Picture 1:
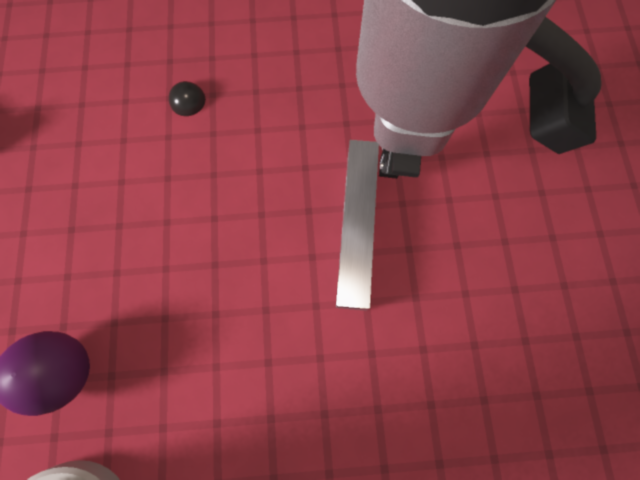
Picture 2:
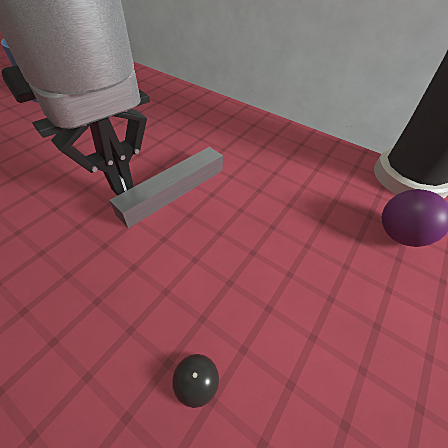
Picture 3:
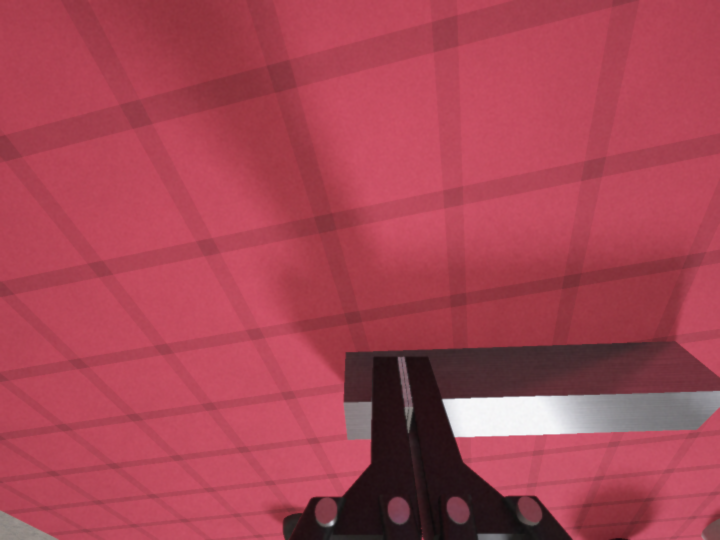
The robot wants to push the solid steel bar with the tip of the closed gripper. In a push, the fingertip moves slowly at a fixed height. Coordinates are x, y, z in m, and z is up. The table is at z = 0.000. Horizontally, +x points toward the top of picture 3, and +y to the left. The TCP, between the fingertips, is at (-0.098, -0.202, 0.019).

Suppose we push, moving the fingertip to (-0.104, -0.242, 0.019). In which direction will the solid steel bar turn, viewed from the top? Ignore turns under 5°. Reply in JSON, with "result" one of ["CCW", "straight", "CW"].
{"result": "straight"}
